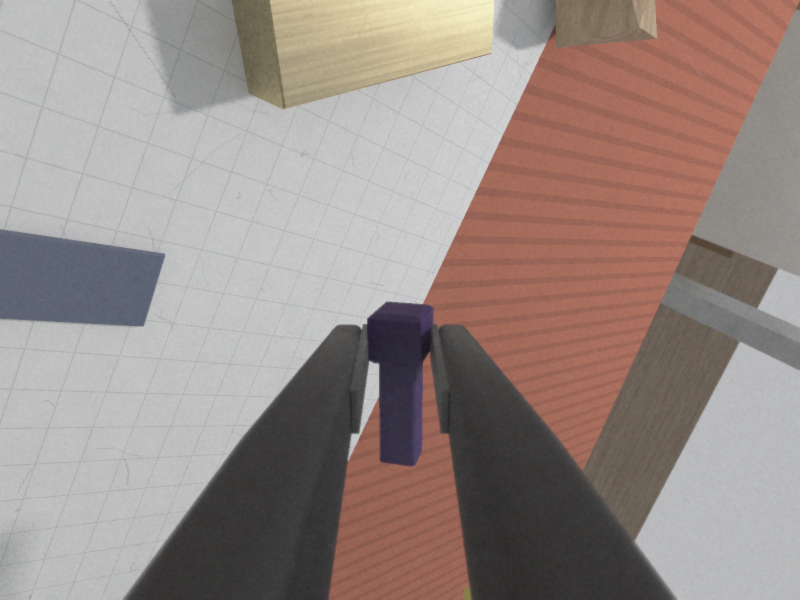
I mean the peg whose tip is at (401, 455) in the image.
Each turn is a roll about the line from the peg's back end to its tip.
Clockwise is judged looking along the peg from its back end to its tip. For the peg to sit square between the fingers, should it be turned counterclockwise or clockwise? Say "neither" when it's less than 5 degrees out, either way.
counterclockwise
